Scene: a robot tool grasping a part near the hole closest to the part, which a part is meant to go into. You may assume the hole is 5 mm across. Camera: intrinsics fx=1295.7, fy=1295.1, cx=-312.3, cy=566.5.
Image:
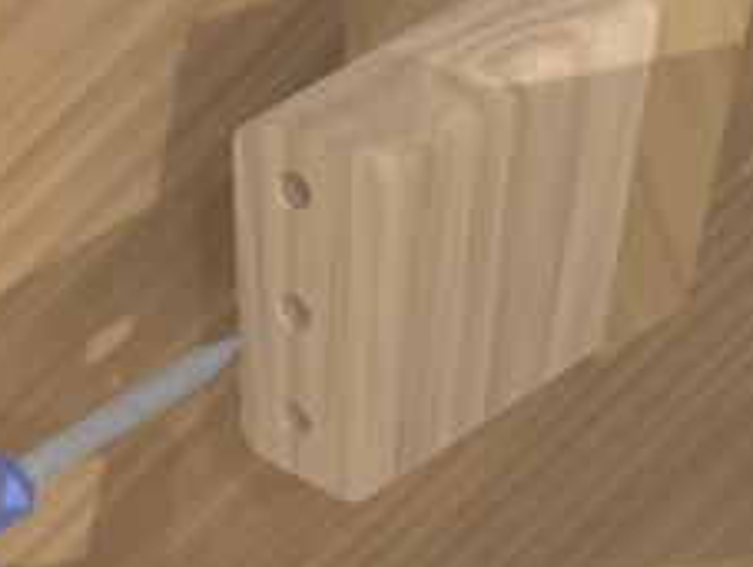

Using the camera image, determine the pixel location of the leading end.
(247, 335)

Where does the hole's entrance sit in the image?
(293, 313)

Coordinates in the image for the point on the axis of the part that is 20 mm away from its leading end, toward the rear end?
(122, 413)

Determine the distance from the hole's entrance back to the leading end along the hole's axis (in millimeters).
4 mm

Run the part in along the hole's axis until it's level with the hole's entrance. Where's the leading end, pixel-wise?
(269, 322)

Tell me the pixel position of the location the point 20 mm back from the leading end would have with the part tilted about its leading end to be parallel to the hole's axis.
(135, 404)

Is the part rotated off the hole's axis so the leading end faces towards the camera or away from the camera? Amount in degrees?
Towards, 17°

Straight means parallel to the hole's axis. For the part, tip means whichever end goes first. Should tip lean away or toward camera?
away

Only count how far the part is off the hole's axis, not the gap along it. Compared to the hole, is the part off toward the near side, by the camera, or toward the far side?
Toward the far side, 5 mm.

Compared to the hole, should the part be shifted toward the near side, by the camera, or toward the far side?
Toward the near side, 5 mm.
